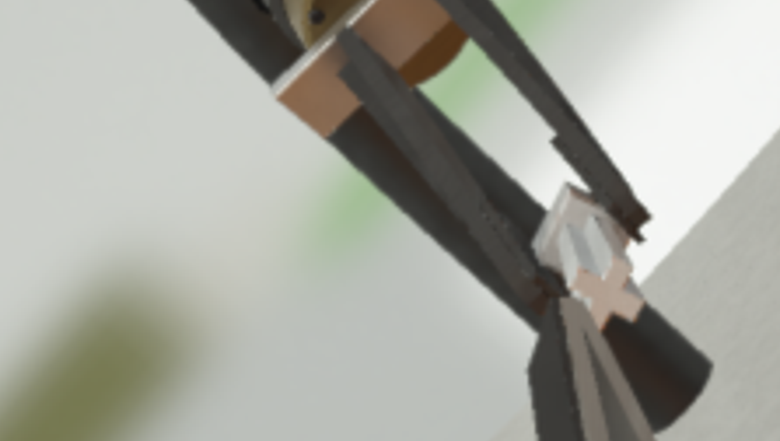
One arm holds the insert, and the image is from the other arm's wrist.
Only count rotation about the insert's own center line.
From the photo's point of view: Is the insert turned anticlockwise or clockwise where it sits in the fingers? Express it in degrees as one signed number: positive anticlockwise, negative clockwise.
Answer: +21

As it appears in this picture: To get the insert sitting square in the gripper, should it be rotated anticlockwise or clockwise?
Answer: Clockwise

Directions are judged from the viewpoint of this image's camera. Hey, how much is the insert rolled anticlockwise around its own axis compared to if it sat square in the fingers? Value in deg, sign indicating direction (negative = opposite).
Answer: +21

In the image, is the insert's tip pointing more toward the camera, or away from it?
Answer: Toward

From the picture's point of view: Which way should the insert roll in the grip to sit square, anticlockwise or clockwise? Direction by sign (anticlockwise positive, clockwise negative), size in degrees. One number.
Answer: -21
